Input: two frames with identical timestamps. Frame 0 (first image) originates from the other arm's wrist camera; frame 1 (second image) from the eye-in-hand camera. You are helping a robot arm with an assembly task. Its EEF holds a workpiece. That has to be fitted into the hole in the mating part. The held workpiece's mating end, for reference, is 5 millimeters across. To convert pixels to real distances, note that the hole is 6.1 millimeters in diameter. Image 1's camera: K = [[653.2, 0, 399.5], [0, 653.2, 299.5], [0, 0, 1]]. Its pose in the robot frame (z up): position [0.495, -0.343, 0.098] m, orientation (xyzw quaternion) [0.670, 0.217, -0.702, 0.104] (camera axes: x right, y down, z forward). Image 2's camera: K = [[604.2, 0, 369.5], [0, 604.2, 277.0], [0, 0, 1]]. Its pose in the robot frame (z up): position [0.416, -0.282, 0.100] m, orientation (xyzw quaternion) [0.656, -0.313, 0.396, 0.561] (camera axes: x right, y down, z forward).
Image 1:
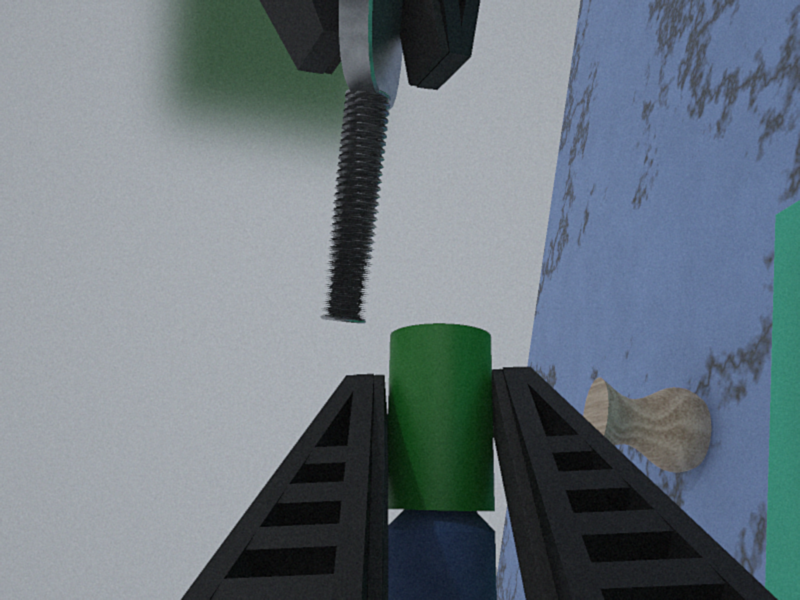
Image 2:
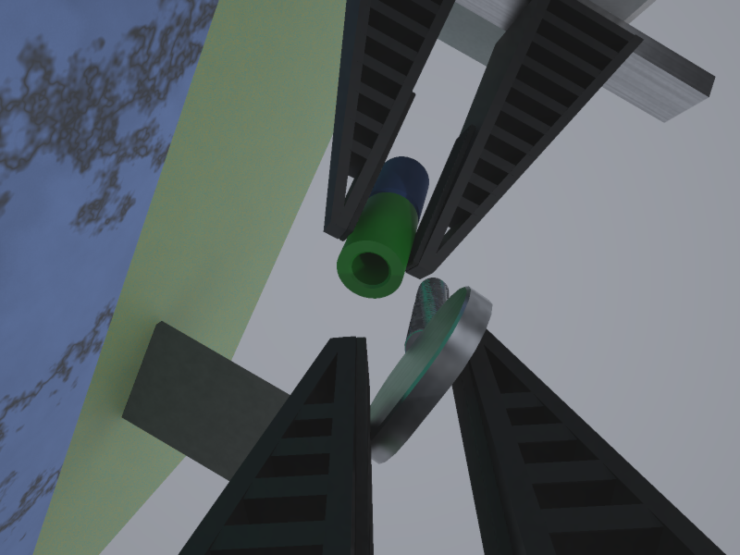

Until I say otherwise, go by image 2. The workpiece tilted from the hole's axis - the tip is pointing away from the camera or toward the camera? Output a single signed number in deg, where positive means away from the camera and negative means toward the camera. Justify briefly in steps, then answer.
If it were straight, the workpiece would be seen about 35° from end-on
It's seen about 17° from end-on
Its rear end leans 35 - 17 = 18° toward the camera, so its tip points away from the camera
Final answer: 18

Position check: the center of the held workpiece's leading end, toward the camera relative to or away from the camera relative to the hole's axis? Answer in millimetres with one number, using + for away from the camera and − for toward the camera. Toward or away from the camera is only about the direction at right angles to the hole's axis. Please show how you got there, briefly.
Image 2: tip at (433, 291), hole at (369, 270)
Image 1: tip at (343, 321), hole at (440, 336)
Let g be the gap along the axis, d the offset away from image 2's camera, and s the offset to the right in image 2
s ≈ 10.6 mm
In image 2 it looks -0.3 mm out along the axis: 0.56 g + 0.82 d - 0.08 s = -0.3
In image 1 it looks 1.6 mm out along the axis: 0.97 g - 0.24 d + 0.07 s = 1.6
Solving: g = 0.9 mm, d = 0.1 mm
Final answer: 0.1

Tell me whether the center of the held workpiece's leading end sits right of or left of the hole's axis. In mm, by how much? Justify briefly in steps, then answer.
Tip at (433, 291), hole at (369, 270)
Gap along the axis ≈ 0.8 mm
Pushed straight in, it lands at (433, 289)
Its miss has a component of 66.8 px right
Scale that way ≈ 6.3 px/mm
Offset = 66.8 / 6.3 = 10.6 mm
Final answer: right, 10.6 mm
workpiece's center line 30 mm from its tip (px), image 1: (374, 38)
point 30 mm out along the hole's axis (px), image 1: (441, 98)
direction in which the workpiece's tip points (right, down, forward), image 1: [-0.11, 0.99, -0.01]
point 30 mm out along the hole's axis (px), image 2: (320, 403)
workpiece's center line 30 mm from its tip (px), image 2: (421, 369)
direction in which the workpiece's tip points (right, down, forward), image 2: [0.14, -0.26, 0.95]
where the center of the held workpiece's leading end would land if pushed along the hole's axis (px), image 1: (342, 329)

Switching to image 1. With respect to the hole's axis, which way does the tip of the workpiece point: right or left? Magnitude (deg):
left, 5°
